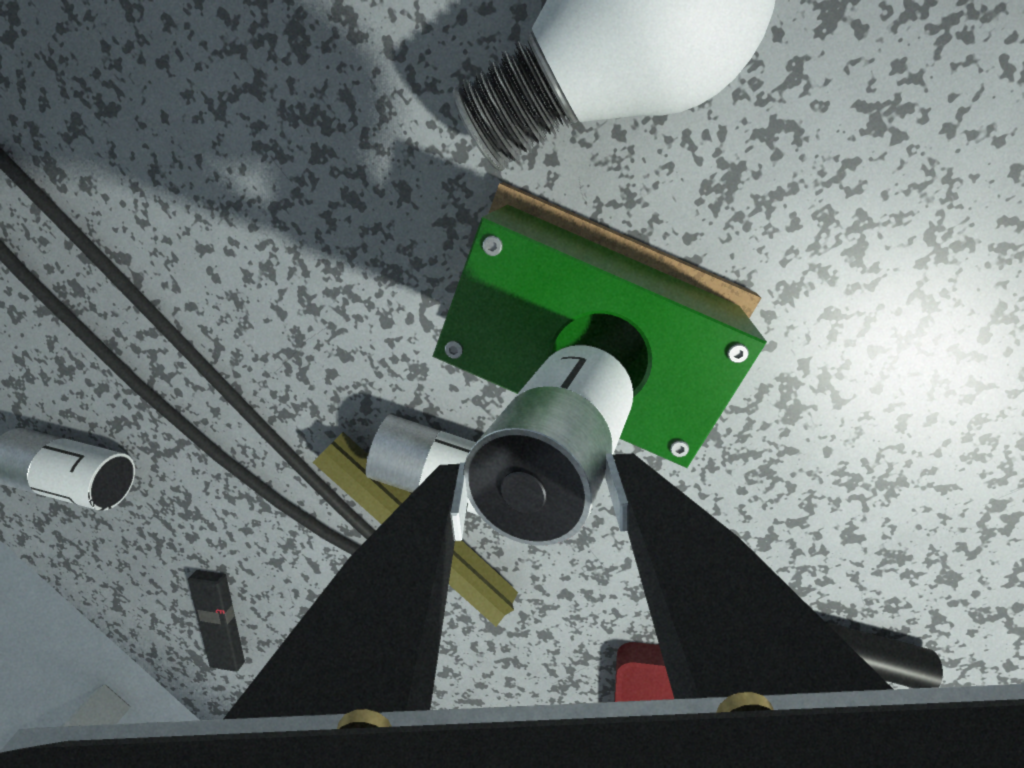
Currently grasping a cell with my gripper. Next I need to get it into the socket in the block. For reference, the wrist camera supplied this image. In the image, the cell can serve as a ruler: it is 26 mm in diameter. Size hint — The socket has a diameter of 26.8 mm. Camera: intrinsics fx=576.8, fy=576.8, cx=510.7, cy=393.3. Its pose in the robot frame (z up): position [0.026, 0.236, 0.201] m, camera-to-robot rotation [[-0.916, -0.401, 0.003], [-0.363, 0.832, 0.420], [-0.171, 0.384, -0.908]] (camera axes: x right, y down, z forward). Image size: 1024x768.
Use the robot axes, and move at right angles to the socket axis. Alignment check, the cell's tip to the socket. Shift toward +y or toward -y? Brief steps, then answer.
Move to the right ≈ 3.1 mm, along [-0.95, -0.31, 0.00]
Move further from the camera ≈ -5.1 mm, along [-0.31, 0.95, 0.00]
y: 3.1 × -0.31 + -5.1 × 0.95 = -5.8 mm
=> -y

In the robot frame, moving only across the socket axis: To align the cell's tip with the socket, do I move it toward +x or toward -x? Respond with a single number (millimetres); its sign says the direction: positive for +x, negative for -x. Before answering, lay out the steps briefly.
Move to the right ≈ 3.1 mm, along [-0.95, -0.31, 0.00]
Move further from the camera ≈ -5.1 mm, along [-0.31, 0.95, 0.00]
x: 3.1 × -0.95 + -5.1 × -0.31 = -1.4 mm
=> -1.4

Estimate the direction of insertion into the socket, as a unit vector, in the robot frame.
[0.00, 0.00, -1.00]

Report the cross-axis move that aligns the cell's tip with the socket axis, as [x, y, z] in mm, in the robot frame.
[-1.3, -5.8, 0.0]

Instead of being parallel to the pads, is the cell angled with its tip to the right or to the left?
right

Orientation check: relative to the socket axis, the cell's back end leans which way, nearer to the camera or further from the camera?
further

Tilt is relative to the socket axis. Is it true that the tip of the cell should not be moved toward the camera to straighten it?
Yes

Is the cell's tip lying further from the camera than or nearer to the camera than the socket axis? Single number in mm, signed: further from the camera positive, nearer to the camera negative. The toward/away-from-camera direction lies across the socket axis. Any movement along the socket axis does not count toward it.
5.1

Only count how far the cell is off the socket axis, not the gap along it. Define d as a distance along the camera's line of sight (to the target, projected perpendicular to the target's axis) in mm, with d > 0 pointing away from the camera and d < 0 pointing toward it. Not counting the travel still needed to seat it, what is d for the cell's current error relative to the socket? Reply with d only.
5.1

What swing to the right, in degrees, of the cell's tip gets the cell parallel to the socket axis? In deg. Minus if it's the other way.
-10

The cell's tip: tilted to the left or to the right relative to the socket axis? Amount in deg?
10° right

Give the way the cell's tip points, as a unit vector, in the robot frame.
[-0.15, -0.08, -0.99]
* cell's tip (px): (583, 391)
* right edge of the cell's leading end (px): (632, 400)
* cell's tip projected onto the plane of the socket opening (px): (586, 376)
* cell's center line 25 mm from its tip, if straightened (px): (577, 433)
